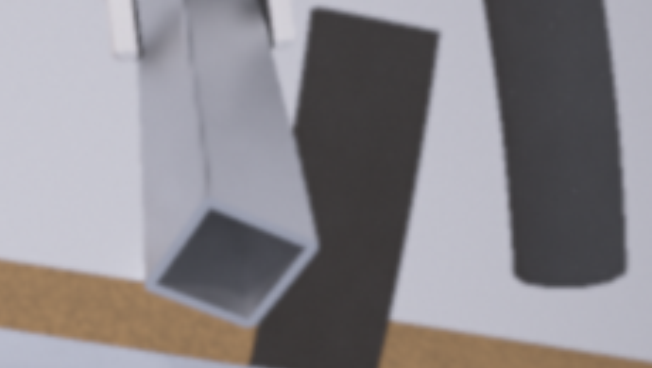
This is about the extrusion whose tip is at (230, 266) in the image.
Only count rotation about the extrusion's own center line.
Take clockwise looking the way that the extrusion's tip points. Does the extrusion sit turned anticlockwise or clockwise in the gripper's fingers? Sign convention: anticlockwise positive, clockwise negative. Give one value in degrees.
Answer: 26
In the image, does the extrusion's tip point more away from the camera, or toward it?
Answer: toward
